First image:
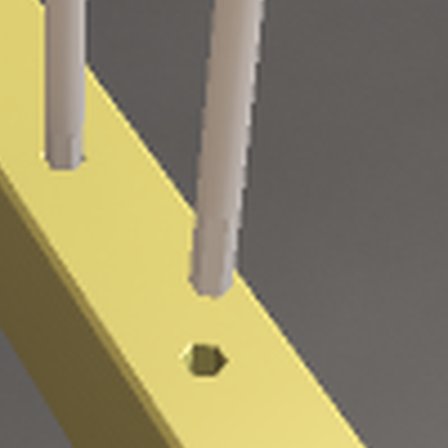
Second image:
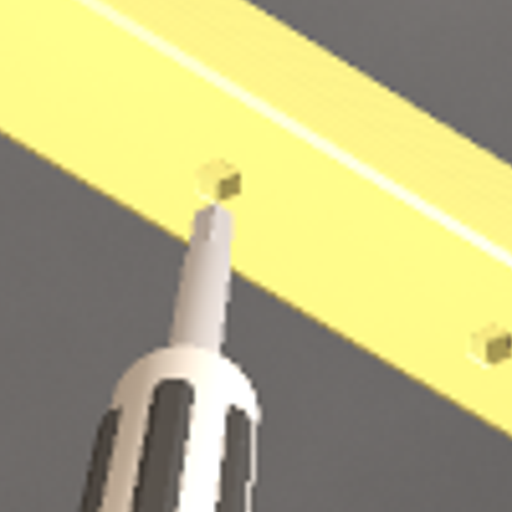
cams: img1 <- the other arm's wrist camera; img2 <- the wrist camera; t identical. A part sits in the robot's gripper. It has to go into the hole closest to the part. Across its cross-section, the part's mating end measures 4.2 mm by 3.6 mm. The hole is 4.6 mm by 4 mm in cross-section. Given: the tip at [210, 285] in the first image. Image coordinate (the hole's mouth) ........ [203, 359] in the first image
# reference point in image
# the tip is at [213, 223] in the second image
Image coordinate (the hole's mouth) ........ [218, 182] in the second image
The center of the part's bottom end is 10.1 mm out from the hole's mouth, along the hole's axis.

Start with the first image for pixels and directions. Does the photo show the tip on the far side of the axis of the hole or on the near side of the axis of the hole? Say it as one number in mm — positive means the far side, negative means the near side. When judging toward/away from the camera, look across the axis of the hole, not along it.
0.5

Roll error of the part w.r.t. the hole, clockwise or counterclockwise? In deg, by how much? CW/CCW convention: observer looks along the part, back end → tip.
Can't tell exactly from this view: somewhere between 11° clockwise and 19° counterclockwise. I'd look again from closer, or from another side.

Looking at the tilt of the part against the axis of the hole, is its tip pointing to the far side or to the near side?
Near side

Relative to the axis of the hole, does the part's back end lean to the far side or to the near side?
Far side
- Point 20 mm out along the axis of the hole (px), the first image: [213, 216]
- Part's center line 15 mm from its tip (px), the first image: [222, 164]
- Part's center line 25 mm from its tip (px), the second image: [197, 330]
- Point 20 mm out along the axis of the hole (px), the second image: [210, 277]
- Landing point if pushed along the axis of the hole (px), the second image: [217, 177]
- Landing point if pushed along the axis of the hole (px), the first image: [205, 355]

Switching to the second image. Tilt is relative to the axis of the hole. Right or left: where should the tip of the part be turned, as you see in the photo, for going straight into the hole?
left
